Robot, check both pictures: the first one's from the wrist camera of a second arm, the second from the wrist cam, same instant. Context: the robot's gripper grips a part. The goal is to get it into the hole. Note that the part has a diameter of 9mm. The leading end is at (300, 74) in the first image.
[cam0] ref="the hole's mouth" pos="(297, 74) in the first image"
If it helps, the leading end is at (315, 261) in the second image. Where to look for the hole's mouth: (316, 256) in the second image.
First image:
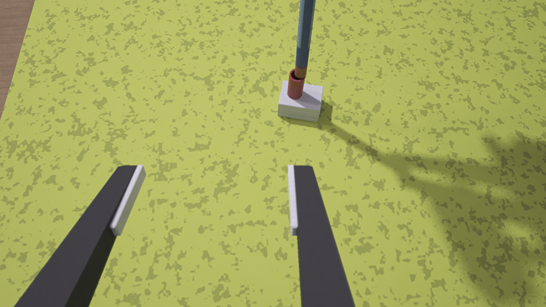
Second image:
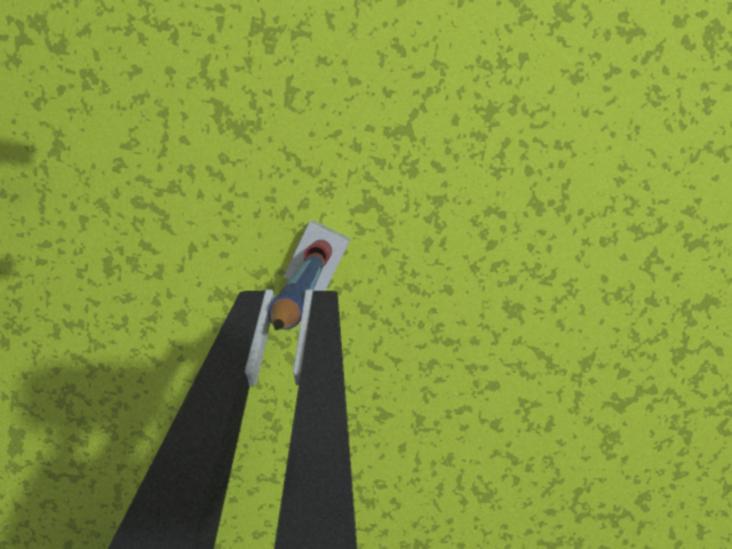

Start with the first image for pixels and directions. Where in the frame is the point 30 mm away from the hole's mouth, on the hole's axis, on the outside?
(301, 46)
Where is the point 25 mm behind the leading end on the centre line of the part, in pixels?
(302, 49)
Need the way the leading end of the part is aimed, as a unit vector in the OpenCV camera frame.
[0.01, 0.45, 0.89]
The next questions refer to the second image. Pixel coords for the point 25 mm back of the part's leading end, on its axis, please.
(311, 269)
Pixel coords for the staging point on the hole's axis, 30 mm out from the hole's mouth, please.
(307, 266)
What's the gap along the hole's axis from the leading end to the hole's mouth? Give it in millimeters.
0 mm
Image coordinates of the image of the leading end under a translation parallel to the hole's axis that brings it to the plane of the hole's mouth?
(315, 261)
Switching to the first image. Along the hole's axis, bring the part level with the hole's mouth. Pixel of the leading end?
(300, 74)
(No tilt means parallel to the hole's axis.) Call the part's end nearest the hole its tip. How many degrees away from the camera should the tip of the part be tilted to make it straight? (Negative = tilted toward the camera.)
2°
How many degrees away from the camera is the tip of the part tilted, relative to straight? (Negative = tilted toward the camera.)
-2°
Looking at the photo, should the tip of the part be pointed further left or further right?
It should be pointed further left.
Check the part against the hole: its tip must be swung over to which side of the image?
Left
